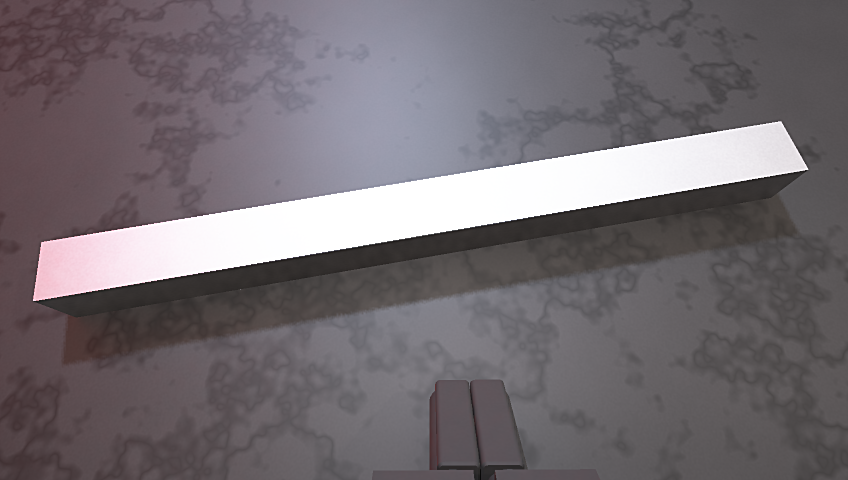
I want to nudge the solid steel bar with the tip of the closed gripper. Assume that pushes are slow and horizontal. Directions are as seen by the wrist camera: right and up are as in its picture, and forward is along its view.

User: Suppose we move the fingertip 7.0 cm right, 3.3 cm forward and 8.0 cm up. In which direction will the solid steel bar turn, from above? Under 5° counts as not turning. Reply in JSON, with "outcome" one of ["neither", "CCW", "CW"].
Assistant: {"outcome": "CCW"}
